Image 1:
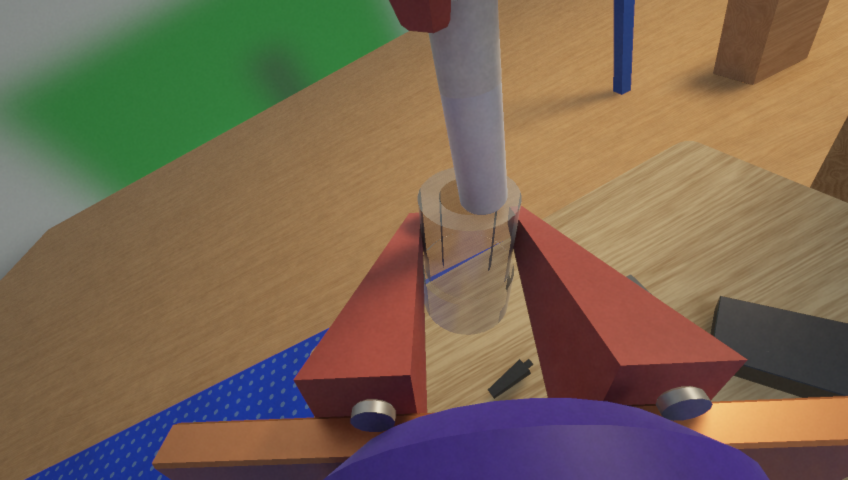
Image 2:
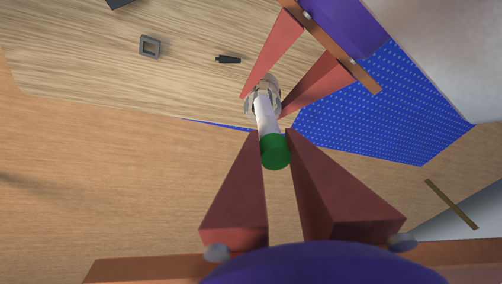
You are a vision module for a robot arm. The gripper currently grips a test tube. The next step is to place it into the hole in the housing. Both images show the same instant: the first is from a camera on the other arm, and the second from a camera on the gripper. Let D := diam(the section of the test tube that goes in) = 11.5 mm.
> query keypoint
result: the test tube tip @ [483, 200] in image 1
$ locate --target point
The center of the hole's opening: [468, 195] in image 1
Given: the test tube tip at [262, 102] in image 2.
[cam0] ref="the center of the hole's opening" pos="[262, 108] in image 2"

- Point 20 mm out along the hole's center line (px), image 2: [262, 121]
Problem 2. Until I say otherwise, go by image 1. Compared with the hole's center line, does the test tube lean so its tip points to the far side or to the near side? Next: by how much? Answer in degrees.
Far side, 2°
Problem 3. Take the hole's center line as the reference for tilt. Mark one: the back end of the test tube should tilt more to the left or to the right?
right
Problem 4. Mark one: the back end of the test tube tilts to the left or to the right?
left
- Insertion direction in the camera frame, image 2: [0.06, -0.53, 0.85]
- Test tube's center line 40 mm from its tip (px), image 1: [461, 13]
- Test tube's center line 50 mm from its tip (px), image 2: [273, 147]
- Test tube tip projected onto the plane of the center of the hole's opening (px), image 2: [262, 101]
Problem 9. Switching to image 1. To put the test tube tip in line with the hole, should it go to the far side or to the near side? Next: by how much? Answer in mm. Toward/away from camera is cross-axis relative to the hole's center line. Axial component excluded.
Far side, 3 mm
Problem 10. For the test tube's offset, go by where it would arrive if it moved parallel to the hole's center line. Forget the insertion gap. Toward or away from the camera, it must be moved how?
Away from the camera
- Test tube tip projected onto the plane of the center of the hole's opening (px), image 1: [483, 203]
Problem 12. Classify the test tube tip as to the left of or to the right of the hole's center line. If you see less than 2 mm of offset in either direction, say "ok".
Right
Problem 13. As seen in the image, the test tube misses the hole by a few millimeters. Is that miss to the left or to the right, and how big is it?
To the right, 4 mm
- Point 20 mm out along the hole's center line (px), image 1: [470, 120]
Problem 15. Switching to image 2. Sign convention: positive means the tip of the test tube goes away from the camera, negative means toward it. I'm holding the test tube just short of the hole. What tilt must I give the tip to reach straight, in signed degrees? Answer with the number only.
5
